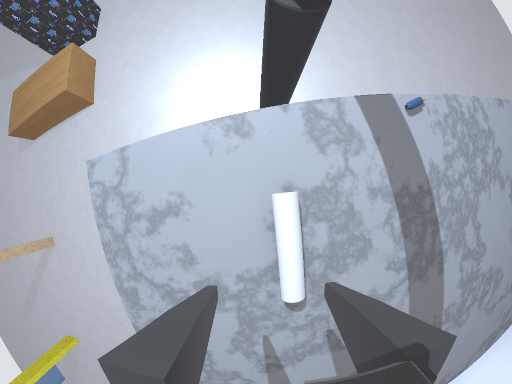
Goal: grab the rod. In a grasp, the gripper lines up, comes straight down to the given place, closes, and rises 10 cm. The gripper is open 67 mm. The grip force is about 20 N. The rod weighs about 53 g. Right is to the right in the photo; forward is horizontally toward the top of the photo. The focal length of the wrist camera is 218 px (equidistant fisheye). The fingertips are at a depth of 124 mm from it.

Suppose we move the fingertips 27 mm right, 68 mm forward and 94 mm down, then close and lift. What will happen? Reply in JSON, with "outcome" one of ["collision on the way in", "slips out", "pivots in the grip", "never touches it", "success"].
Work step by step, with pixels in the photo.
Open fingertips: (258, 183) and (324, 182)
Their height above the table: 9 mm
Way in: clear.
Between the pads: nothing. They close 4 mm to the side of it.
Answer: {"outcome": "never touches it"}

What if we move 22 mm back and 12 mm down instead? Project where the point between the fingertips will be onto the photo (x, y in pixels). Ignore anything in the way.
(270, 311)

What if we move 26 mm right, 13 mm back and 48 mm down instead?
(297, 277)
